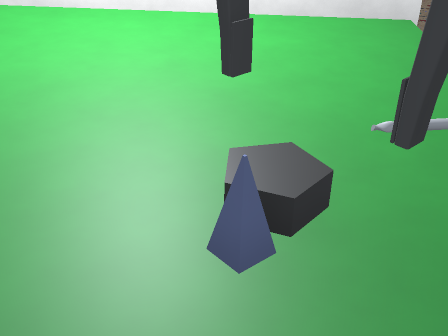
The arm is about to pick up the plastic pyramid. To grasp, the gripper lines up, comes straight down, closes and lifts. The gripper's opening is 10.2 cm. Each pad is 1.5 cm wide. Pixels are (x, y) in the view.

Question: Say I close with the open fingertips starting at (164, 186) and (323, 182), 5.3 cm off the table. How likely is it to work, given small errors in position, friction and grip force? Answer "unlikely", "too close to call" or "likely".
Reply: likely
